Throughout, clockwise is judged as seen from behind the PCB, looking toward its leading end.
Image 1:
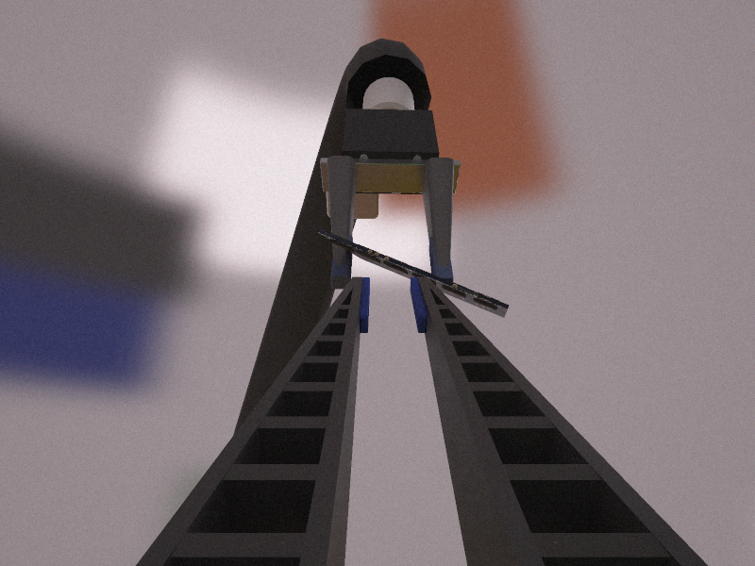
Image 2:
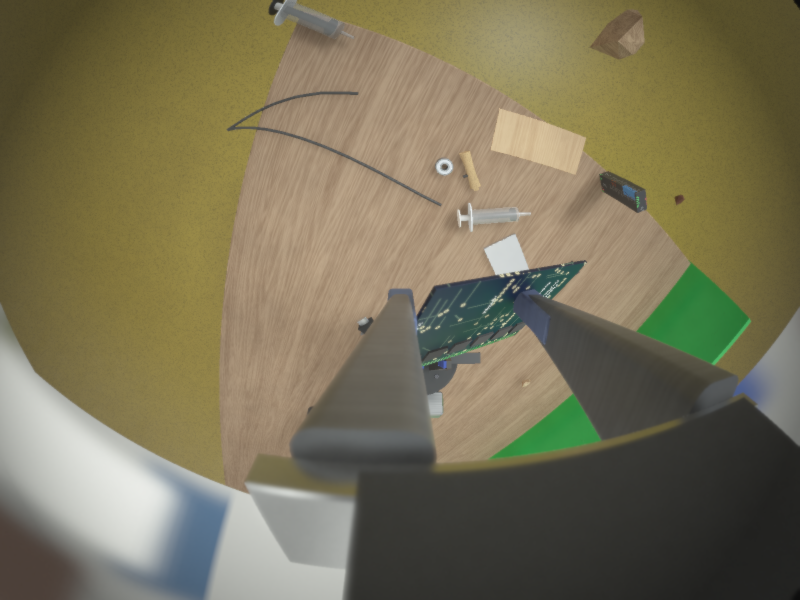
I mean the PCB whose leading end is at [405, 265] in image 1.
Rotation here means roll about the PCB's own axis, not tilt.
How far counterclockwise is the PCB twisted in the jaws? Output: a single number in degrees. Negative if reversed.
23
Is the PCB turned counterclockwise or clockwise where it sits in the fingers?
counterclockwise
